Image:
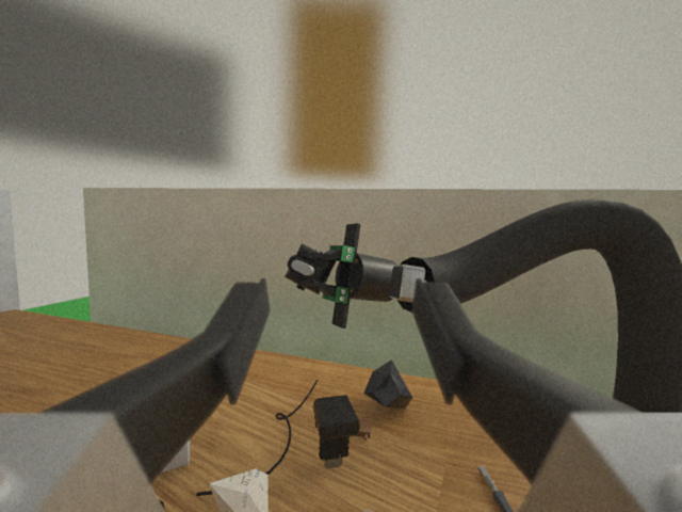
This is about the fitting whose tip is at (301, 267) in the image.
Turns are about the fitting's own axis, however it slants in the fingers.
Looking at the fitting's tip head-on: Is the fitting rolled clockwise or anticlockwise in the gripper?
clockwise
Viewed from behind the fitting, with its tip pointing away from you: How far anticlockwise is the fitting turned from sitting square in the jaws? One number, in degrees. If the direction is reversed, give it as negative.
19
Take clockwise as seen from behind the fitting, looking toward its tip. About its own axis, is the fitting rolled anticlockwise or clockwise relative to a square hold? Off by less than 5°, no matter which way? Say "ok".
anticlockwise
